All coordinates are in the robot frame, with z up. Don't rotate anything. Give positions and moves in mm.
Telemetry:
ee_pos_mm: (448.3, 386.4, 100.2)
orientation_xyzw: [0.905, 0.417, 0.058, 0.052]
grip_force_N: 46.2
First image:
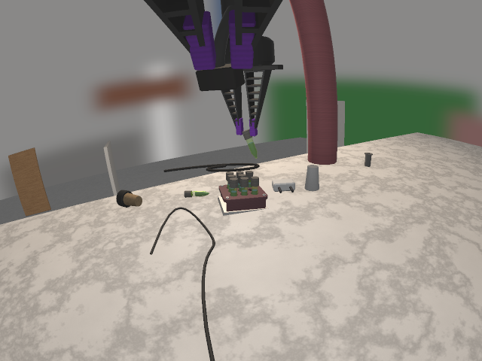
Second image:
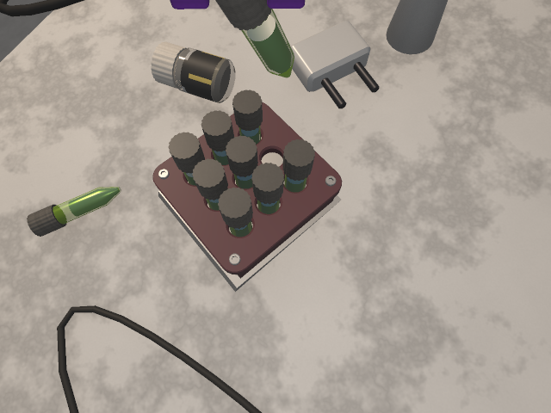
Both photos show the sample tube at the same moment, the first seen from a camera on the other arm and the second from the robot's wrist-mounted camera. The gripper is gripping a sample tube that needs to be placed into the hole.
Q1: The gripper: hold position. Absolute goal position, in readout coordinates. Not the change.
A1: (448.3, 386.4, 100.2)
